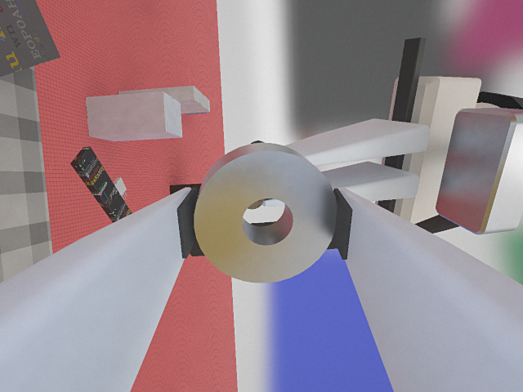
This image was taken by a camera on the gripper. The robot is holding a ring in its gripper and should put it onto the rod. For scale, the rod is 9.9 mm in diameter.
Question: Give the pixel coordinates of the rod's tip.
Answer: [251, 197]
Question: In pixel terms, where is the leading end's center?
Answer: [262, 206]
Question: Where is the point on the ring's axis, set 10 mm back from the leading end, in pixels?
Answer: [265, 216]
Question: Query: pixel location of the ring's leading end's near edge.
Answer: [268, 142]
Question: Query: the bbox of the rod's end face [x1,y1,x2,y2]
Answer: [239, 186, 264, 209]
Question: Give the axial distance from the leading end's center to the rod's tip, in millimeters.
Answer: 4.8
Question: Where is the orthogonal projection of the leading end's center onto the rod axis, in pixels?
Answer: [251, 202]
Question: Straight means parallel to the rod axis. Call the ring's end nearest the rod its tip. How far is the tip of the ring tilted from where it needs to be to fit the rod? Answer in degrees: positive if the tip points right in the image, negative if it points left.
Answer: -8°
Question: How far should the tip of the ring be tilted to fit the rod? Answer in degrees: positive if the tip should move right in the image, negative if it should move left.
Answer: +8°
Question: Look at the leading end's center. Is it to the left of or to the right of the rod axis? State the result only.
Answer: right
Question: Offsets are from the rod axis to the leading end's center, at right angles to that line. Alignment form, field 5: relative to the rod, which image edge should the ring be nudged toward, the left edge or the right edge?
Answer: Left edge
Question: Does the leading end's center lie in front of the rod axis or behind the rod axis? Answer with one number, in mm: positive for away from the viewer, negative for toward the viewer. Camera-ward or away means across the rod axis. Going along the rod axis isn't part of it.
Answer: 1.0
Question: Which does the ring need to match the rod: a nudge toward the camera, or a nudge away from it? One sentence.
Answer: It needs a nudge toward the camera.
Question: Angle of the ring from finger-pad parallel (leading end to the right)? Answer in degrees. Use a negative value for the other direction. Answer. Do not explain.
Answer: -8
